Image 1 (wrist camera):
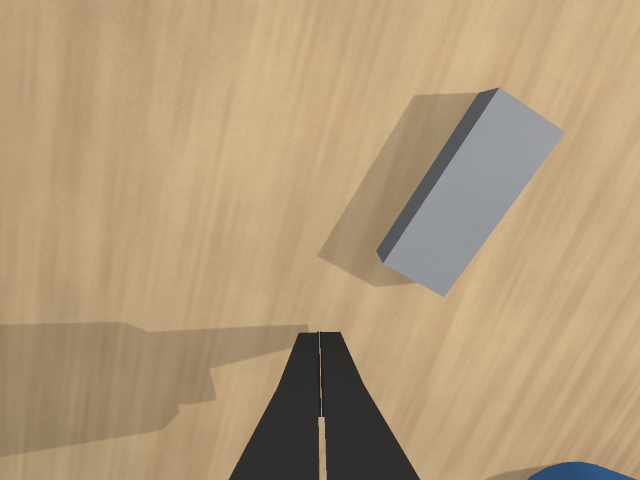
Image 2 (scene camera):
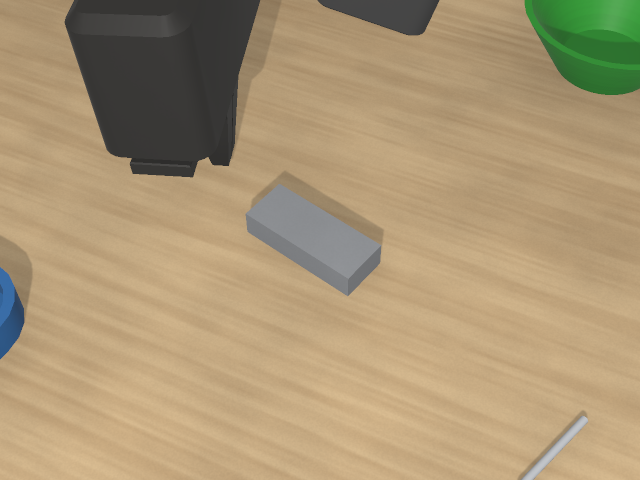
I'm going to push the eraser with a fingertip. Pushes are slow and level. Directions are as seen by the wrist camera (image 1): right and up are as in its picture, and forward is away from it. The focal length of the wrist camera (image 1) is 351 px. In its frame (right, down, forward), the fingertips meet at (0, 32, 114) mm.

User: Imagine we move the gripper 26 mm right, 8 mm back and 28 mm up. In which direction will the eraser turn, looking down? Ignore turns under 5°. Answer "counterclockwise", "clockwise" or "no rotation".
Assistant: no rotation

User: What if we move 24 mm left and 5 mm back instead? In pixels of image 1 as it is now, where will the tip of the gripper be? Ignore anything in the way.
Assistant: (242, 345)
